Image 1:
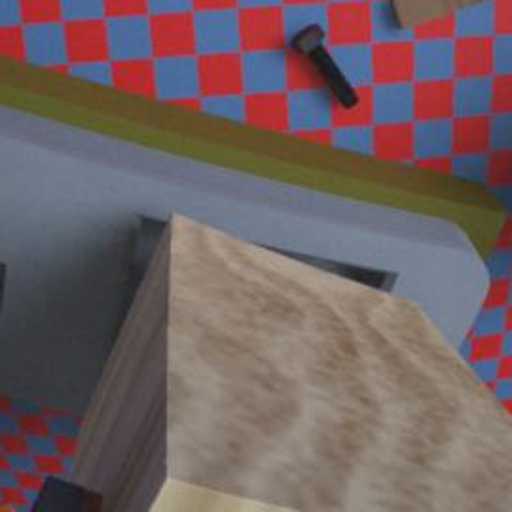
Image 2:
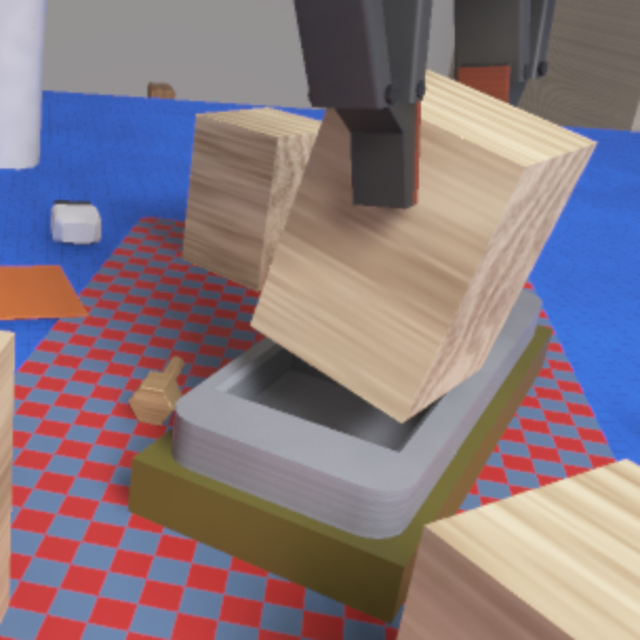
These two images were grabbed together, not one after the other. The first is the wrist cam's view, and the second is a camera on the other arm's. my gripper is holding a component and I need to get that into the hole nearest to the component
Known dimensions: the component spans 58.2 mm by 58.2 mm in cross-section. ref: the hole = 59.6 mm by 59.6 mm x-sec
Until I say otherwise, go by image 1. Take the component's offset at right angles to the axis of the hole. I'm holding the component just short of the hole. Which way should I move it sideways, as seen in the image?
Left.
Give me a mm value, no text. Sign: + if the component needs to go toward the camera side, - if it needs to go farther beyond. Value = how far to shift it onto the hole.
-6.9
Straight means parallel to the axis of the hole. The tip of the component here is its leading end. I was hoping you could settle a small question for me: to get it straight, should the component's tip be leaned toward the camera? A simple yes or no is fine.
Yes
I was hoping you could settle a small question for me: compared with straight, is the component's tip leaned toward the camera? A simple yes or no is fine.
No
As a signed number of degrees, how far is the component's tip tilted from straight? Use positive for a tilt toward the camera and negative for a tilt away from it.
-11°
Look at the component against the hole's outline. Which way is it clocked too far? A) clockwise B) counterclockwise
A
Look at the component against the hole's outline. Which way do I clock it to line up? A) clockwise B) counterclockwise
B
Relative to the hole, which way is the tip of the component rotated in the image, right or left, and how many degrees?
Left, 5 degrees
